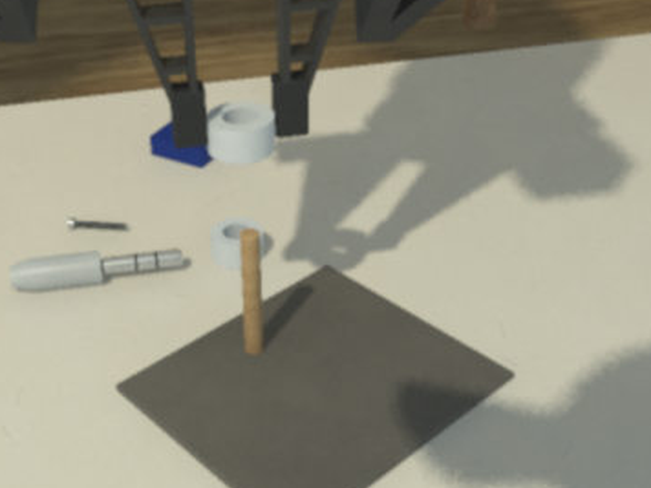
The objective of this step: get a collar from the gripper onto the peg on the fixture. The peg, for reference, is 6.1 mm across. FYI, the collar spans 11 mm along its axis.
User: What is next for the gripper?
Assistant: It's lined up and straight, so push it straight on.

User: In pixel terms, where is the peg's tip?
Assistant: (249, 232)

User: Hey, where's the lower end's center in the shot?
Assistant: (241, 148)

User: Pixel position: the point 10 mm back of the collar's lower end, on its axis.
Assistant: (240, 117)

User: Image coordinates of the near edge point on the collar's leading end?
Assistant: (242, 164)

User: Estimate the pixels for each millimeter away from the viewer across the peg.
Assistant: 1.8

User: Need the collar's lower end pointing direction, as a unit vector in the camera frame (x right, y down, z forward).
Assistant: [0.06, 0.87, 0.48]

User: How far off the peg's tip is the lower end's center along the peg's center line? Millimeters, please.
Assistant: 29.0 mm

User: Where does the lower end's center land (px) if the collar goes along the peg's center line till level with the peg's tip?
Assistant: (245, 231)

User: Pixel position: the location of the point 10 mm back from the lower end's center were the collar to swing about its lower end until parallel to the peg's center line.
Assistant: (240, 118)
